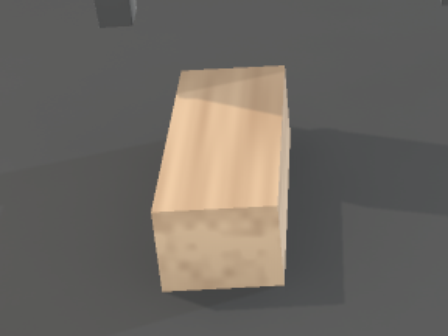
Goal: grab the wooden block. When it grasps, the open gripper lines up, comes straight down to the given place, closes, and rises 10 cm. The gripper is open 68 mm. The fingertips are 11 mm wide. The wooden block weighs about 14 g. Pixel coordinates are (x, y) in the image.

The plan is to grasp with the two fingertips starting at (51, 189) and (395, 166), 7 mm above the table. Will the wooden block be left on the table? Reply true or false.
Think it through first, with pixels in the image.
Way in: clear.
The fingers overlap it by 10 mm from their tips.
Width at the pads: 22 mm
Once gripped, the pads press on it head-on.
Weight: about 14 g
Center of mass: (228, 169), 1 mm horizontally from the middle of where it's gripped
The pads can hold that.
Answer: false
